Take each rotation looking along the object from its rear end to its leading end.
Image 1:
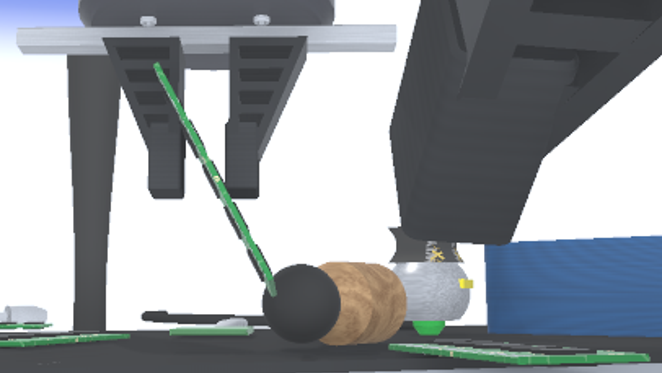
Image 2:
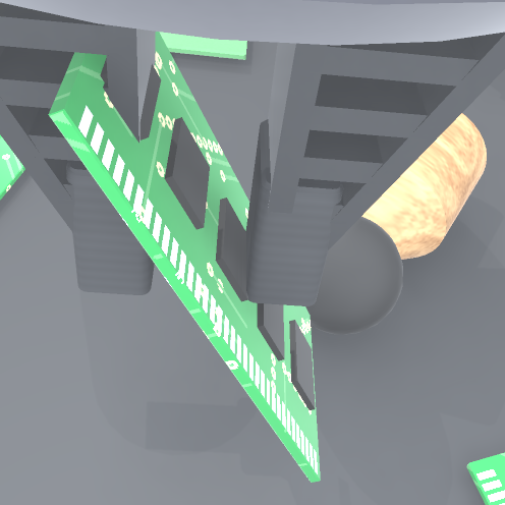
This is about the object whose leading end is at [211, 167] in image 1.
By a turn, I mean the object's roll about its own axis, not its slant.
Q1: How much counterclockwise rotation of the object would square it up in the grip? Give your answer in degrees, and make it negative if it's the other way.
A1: +28
